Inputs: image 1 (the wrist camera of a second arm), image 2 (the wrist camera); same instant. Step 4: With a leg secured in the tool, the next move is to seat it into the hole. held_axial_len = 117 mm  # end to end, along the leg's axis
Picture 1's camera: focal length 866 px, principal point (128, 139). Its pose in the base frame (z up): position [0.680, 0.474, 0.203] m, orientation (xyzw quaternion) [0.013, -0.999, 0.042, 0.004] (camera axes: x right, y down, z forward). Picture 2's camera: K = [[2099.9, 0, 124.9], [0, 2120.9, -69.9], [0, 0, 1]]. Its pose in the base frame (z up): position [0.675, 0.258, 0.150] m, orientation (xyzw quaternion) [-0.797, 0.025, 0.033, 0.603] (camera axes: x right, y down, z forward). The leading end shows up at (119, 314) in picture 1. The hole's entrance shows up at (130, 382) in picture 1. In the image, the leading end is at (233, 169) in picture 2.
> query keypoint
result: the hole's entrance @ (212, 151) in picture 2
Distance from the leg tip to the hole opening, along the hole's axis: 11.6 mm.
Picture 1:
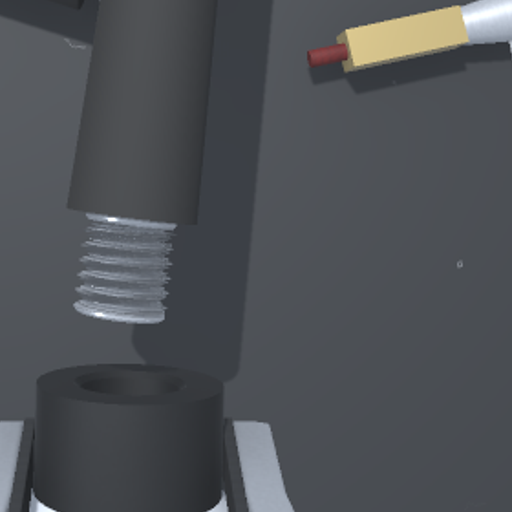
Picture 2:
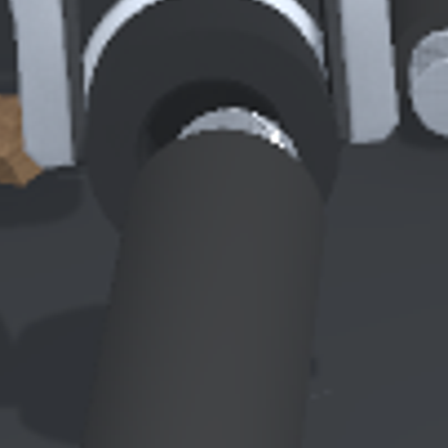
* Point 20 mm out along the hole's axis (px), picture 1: (133, 263)
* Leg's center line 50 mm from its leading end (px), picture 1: (156, 23)
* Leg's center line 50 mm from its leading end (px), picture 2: (205, 357)
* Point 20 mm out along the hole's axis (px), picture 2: (219, 212)
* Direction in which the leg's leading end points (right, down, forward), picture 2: [0.10, -0.25, 0.96]
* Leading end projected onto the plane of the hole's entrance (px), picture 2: (229, 136)
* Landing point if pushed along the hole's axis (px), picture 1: (117, 384)
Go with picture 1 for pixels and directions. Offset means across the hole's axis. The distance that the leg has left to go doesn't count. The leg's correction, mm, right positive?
2 mm
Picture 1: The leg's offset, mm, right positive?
-2 mm
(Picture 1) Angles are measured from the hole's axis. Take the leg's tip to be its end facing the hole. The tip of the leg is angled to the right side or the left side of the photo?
It is angled to the left side.
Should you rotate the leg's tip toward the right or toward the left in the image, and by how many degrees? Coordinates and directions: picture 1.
Toward the right, 5.8°
